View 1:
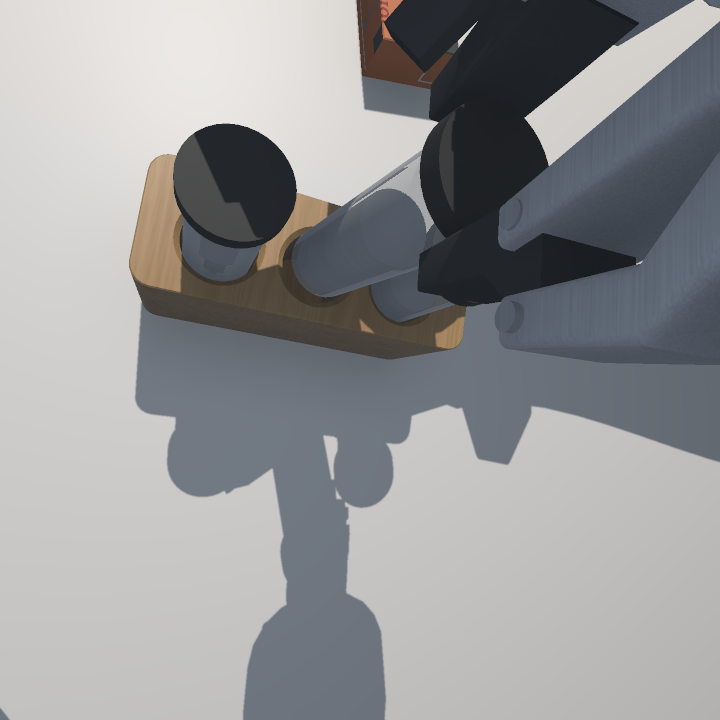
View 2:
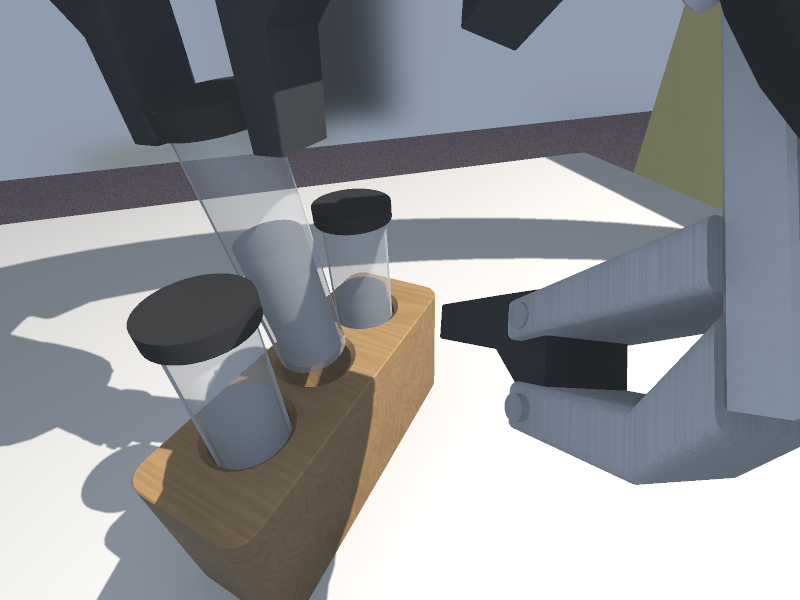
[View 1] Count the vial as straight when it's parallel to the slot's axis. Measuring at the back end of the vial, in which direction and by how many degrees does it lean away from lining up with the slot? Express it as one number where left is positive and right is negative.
-6.8°

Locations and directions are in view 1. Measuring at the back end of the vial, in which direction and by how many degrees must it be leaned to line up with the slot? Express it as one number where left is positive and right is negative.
+6.8°

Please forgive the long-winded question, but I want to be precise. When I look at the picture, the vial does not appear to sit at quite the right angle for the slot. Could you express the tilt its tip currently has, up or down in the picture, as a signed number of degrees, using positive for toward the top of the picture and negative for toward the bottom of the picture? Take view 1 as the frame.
+2.8°

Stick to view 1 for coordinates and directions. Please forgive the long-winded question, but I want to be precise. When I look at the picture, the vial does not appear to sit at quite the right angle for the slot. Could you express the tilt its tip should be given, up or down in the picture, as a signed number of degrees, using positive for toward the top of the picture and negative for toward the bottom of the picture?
-2.8°
